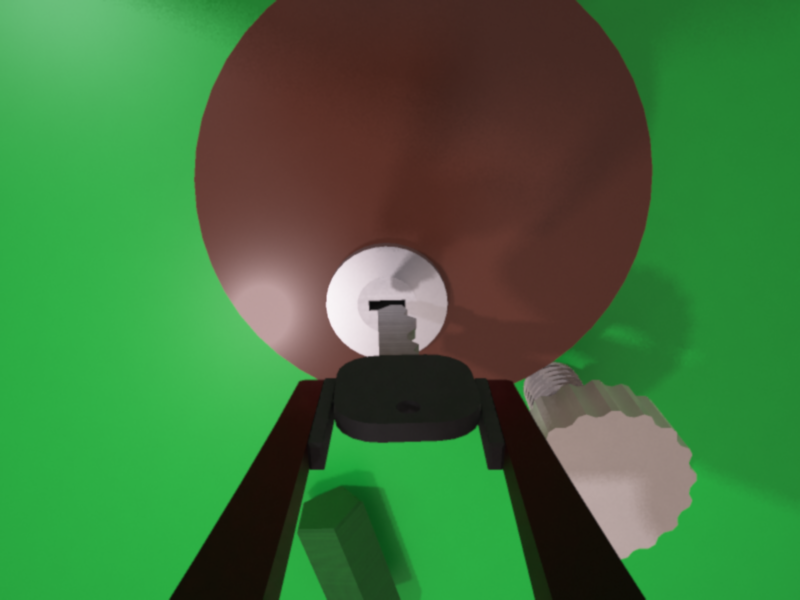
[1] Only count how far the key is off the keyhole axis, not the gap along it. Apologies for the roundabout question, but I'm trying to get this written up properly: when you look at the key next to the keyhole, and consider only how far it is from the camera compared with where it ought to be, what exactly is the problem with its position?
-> It's too close to the camera
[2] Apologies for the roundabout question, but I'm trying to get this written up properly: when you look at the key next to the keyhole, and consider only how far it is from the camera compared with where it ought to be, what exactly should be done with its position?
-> Move it farther from the camera
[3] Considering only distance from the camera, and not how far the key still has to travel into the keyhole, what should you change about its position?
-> Move it farther from the camera
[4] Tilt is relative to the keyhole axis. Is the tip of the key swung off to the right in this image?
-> No.
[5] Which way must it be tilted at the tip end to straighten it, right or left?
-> right
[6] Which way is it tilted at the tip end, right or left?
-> left
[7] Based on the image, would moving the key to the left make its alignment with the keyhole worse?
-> No
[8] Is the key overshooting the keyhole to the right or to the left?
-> right
